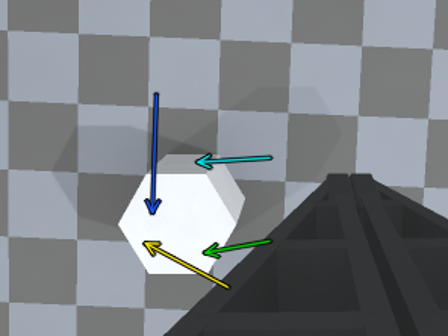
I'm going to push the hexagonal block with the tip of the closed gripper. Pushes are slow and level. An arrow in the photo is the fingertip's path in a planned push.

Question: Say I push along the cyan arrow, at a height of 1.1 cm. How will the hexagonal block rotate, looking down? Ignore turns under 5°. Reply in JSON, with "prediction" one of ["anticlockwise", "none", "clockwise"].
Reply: {"prediction": "anticlockwise"}
